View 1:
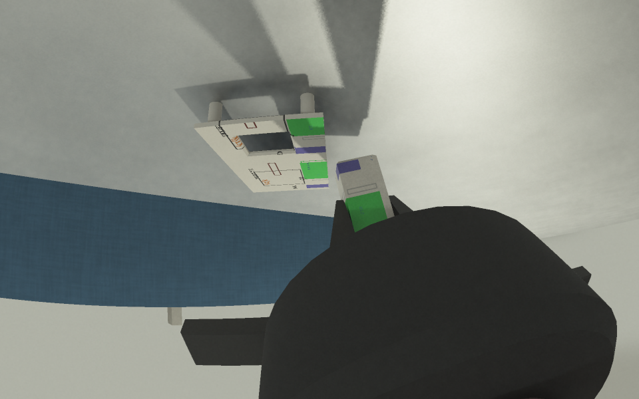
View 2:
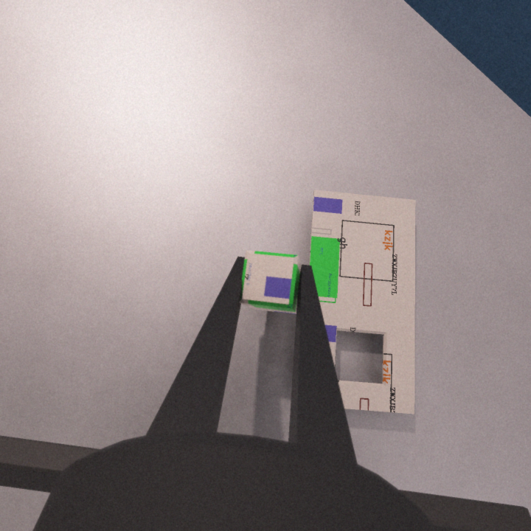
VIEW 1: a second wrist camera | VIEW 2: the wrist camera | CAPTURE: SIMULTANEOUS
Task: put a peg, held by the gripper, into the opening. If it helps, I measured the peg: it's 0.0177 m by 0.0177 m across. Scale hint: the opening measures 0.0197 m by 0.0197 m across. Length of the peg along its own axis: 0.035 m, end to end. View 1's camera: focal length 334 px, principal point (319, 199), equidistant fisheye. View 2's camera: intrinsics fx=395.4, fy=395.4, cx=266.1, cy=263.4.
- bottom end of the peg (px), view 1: (354, 164)
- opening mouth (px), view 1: (267, 144)
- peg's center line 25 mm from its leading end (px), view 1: (368, 217)
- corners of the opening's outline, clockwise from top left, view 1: (236, 136), (288, 132), (295, 152), (248, 155)
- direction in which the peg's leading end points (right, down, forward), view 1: [-0.23, -0.94, 0.27]
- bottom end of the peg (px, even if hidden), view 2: (279, 290)
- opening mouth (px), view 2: (360, 356)
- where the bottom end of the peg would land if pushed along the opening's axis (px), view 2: (278, 291)
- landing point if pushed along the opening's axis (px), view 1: (353, 160)
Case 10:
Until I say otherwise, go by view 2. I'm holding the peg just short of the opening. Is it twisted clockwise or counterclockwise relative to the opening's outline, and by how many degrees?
Clockwise, 3 degrees.
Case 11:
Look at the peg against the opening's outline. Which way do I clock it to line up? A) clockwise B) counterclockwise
B
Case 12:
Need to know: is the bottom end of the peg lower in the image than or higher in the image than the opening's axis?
higher
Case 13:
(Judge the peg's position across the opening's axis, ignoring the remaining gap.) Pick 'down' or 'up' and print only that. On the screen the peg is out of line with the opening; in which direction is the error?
up
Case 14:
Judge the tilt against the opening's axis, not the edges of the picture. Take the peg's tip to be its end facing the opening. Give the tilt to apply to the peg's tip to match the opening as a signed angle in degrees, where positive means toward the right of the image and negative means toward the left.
-11°
